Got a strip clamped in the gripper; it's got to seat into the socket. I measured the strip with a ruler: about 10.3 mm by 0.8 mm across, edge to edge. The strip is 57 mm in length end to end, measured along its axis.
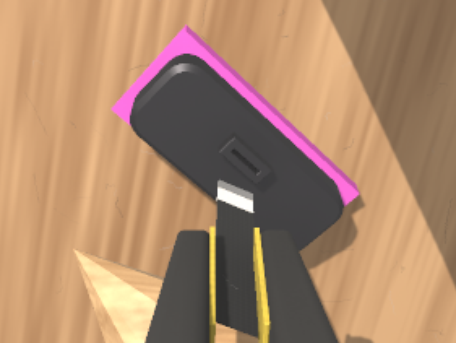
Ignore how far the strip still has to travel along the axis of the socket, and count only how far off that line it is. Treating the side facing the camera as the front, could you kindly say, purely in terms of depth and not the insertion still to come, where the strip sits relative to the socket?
In front of it
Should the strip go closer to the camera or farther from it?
Farther
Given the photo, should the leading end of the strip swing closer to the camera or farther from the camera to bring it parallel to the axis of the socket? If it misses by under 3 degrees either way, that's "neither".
neither
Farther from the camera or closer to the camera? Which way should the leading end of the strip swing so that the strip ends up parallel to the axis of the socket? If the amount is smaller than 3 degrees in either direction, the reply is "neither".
neither
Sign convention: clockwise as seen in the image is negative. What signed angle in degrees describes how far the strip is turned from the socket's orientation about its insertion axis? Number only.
19
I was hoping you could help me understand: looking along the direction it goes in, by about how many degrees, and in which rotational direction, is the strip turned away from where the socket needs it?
19° counterclockwise
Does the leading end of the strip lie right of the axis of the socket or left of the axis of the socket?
left
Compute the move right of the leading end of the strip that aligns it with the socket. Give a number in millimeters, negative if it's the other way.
3.5
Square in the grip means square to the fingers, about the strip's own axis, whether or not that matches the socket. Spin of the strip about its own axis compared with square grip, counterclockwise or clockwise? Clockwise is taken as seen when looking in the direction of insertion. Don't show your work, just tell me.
clockwise
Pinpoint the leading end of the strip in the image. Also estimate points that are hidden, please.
[235, 187]
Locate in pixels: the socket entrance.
[245, 162]
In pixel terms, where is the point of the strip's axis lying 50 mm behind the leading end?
[235, 306]
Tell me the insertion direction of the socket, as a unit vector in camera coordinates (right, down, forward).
[-0.01, -0.48, 0.88]
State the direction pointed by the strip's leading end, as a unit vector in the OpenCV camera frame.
[0.02, -0.49, 0.87]
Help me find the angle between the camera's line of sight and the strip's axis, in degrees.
30 degrees
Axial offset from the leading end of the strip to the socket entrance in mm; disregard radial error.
18.1 mm
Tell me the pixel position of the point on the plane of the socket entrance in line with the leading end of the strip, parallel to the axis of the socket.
[233, 158]
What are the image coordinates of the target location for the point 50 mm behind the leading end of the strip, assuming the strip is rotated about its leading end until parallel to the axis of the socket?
[242, 302]
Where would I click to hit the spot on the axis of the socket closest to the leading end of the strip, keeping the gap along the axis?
[248, 191]
